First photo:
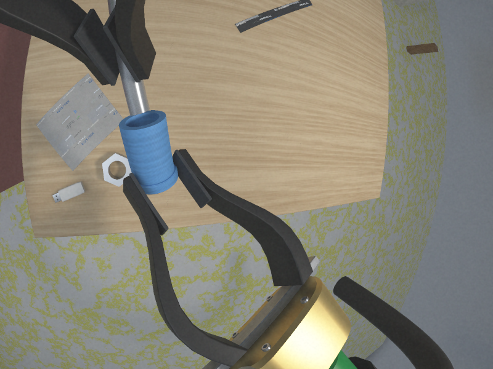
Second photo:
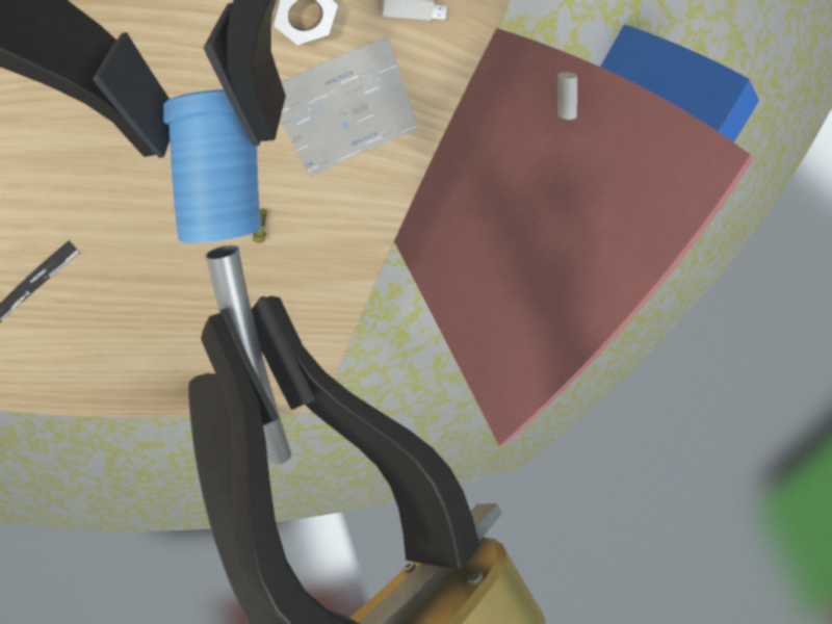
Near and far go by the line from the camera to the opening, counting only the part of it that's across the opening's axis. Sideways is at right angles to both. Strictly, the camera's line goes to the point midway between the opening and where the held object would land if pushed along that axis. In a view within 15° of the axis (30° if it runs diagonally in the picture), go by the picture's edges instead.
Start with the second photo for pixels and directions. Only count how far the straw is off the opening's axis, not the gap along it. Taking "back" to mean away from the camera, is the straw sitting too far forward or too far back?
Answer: too far forward
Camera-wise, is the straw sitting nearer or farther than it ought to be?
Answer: nearer
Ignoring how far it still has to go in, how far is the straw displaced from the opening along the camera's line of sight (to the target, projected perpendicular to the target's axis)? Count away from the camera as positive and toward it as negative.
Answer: -2.8 mm
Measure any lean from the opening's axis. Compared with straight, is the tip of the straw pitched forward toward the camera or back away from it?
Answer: The tip is pitched forward toward the camera.
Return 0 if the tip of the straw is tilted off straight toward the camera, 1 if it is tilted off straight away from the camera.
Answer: 0
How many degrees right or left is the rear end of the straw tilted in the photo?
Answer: 5° right.
